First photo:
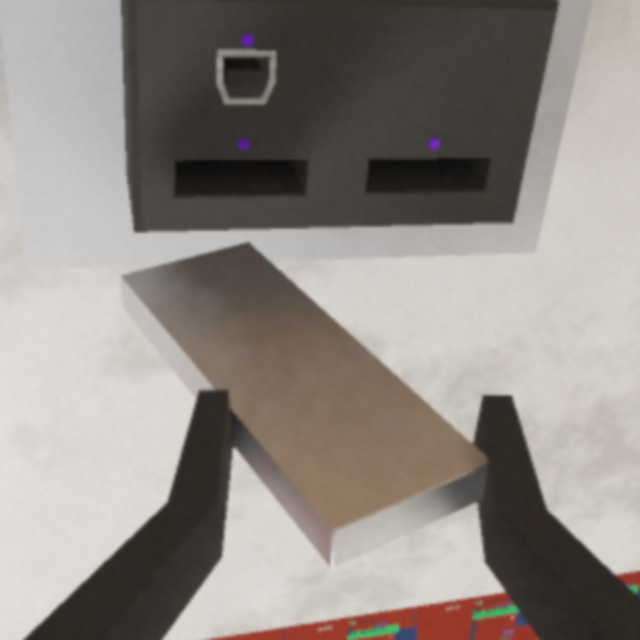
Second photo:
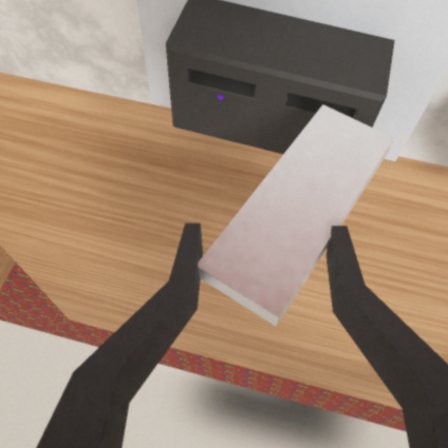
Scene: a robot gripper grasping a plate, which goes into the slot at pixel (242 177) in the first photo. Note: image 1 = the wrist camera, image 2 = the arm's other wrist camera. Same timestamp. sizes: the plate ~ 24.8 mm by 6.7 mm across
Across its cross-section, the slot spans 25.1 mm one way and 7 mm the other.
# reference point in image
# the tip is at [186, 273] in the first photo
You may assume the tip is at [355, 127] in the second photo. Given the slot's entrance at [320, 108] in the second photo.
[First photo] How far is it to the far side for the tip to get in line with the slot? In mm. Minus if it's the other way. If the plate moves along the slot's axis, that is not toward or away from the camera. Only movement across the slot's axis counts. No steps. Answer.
-7.8
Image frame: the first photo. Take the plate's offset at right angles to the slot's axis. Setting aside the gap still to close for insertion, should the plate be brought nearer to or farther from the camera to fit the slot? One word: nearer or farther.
nearer
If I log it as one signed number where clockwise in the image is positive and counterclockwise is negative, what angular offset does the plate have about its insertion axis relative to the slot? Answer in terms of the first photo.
-4°
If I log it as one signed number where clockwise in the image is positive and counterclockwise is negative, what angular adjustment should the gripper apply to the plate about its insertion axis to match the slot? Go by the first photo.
4°
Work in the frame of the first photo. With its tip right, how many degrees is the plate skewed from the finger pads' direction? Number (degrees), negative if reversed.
-32
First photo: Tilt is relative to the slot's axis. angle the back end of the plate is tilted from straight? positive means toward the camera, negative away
-6°
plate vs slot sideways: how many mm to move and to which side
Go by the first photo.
14.6 mm, right
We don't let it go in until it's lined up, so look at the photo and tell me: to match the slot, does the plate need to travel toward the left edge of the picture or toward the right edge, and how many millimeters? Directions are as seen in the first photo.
Toward the right edge, 14.6 mm
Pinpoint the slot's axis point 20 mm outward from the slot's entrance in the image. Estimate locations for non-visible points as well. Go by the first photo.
[259, 224]
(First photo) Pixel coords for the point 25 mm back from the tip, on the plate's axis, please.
[253, 343]
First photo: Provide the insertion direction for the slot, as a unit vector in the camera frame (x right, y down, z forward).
[-0.22, -0.53, 0.82]
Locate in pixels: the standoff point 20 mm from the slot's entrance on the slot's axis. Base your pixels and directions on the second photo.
[310, 151]
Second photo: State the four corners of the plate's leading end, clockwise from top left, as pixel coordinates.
[323, 104], [394, 137], [388, 151], [320, 118]
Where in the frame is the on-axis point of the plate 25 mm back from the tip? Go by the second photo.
[318, 180]
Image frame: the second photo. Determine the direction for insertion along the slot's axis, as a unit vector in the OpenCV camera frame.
[0.25, -0.82, 0.52]
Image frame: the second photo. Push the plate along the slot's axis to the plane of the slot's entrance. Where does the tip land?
[362, 93]
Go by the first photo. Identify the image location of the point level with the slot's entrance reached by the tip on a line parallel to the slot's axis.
[178, 234]
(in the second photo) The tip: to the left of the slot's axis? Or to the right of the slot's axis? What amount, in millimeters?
12.8 mm right
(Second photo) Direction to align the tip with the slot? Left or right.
Left
